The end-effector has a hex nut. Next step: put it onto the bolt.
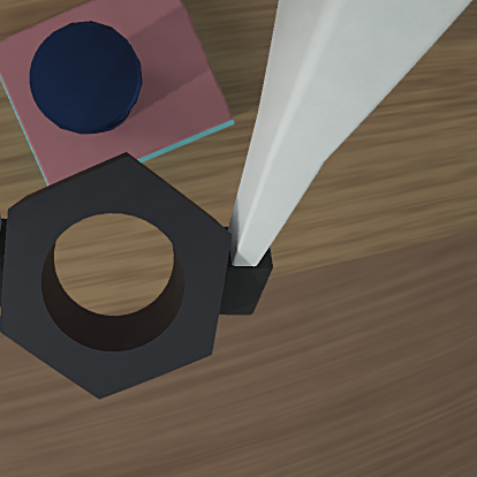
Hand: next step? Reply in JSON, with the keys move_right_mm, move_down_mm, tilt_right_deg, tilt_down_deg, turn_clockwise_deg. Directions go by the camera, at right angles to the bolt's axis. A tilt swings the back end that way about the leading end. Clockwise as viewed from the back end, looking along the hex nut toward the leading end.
{"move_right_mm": -6.0, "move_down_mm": -37.5, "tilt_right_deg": 0, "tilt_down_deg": 0, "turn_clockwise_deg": 0}
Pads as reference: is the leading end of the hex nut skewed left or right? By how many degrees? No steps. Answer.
0°
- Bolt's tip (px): (84, 76)
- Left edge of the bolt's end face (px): (31, 77)
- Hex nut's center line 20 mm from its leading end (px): (112, 284)
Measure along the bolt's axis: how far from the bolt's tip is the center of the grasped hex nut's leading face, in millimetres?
Hard to tell from nearly end-on: roughly 0 to 8 mm. A look from the side would help.
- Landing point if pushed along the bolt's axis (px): (113, 256)
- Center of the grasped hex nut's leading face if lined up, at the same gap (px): (83, 75)
